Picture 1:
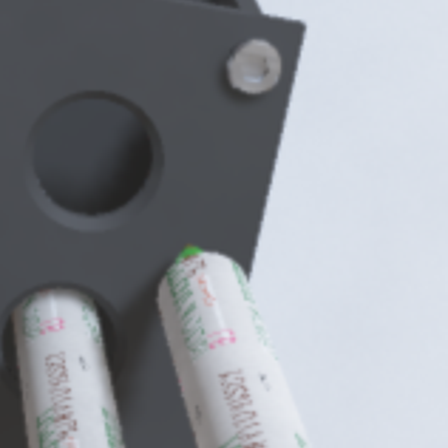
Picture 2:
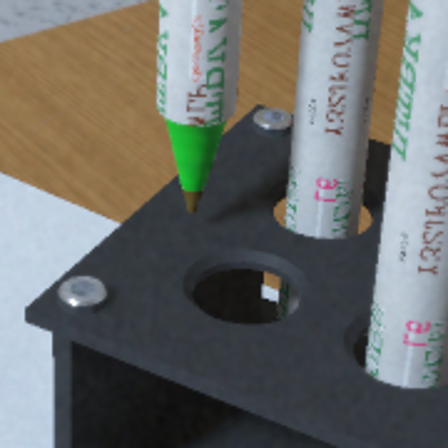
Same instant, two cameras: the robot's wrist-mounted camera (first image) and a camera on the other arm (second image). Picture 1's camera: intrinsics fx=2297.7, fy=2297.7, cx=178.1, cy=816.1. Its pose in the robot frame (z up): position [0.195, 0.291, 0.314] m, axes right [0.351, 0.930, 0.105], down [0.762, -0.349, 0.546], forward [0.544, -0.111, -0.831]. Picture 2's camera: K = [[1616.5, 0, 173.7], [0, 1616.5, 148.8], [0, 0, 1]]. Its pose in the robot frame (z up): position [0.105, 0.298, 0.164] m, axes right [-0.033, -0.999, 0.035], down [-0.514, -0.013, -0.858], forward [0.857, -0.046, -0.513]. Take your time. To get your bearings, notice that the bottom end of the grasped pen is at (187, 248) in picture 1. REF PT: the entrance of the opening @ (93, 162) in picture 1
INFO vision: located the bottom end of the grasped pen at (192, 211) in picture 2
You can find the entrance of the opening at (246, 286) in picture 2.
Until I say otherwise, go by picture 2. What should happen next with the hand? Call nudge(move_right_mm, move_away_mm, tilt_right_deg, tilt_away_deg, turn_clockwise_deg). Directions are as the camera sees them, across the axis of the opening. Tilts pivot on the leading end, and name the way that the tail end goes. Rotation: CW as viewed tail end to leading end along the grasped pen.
nudge(8.1, -12.8, 0, 0, 0)
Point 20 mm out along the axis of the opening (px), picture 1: (106, 215)
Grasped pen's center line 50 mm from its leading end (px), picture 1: (240, 407)
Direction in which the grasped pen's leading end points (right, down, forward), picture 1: [-0.11, -0.54, 0.83]
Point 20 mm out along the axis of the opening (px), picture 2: (255, 160)
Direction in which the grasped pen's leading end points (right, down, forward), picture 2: [-0.03, 0.86, 0.51]
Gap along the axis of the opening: 3 mm
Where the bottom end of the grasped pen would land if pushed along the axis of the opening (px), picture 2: (191, 230)
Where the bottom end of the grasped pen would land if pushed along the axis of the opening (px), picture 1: (184, 239)
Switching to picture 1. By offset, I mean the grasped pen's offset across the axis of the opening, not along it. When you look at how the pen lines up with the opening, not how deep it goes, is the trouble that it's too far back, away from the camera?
Yes
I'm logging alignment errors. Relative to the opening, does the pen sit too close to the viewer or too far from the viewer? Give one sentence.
It sits too far from the viewer.
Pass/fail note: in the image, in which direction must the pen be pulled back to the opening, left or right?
Left
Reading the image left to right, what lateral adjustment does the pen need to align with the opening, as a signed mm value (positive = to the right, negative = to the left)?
-8 mm
